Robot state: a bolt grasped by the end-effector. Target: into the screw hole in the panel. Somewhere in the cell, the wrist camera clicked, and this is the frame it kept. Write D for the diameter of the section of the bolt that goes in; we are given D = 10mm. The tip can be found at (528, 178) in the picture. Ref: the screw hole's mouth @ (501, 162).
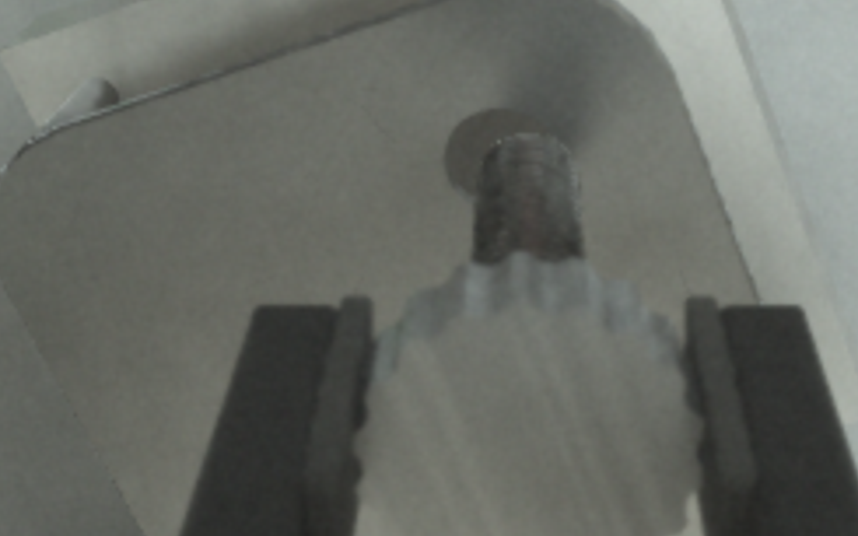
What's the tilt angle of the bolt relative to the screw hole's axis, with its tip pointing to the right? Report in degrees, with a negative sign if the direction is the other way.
-5
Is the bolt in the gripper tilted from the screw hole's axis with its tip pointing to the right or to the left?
left
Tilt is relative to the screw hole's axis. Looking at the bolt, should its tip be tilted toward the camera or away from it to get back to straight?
toward
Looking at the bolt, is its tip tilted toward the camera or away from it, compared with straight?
away
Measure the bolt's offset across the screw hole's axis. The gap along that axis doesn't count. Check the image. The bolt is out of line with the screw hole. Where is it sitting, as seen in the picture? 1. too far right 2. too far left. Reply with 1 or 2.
1
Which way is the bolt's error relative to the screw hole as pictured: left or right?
Right
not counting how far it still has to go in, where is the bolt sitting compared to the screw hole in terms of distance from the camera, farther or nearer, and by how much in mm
nearer, 1.8 mm
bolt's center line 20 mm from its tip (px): (528, 277)
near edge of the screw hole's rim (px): (514, 110)
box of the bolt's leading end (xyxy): [477, 131, 579, 224]
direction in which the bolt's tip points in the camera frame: [0.00, -0.36, 0.93]
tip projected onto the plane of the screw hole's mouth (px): (534, 153)
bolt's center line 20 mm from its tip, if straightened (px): (503, 284)
